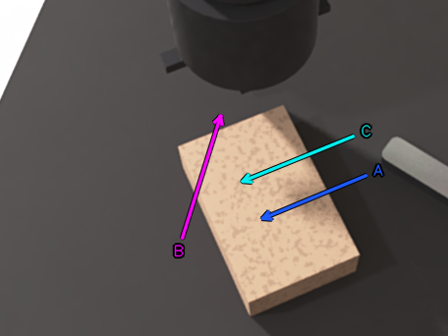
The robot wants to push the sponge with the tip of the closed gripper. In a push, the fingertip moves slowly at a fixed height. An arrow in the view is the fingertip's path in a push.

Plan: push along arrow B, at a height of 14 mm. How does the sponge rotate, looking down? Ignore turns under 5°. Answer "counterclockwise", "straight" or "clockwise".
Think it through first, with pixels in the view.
The push goes from (182, 238) to (220, 115).
In the view, it goes mostly up.
The center of mass is at (267, 209).
The push's line passes left of the center of mass.
Pushing up, left of the center of mass, turns it clockwise.
Answer: clockwise
